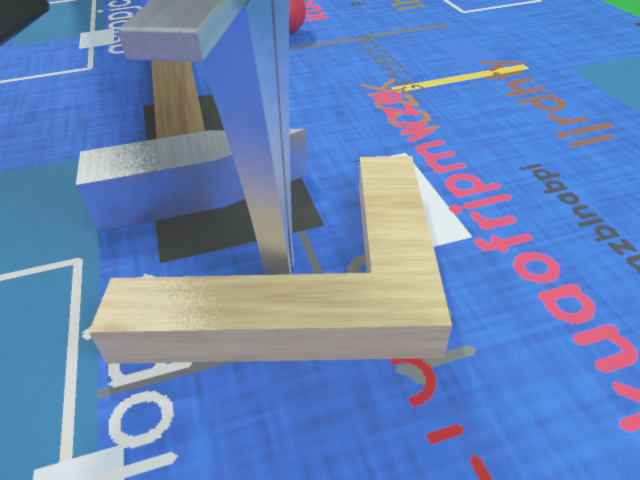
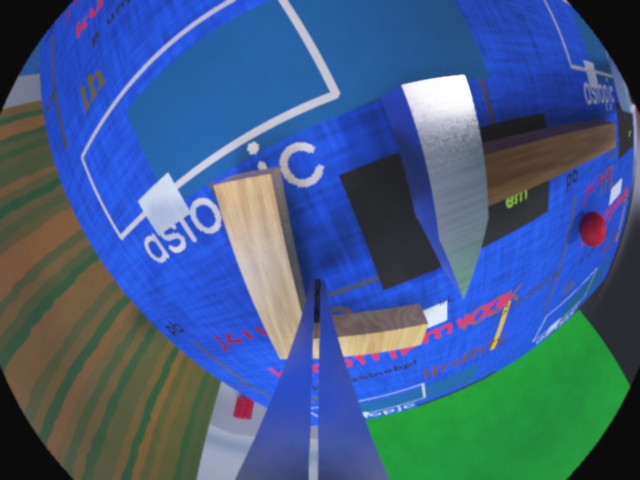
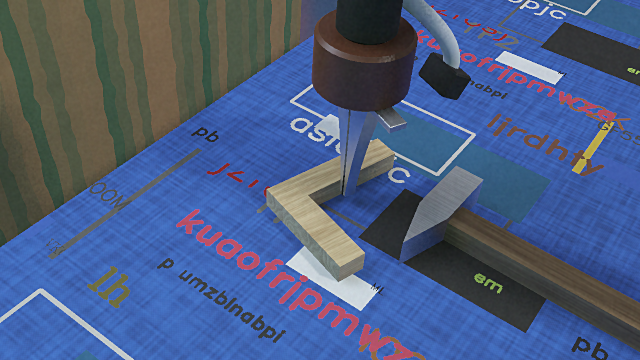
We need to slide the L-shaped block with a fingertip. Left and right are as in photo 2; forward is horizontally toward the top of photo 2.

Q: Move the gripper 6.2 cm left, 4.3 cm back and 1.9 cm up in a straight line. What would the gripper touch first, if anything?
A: The L-shaped block
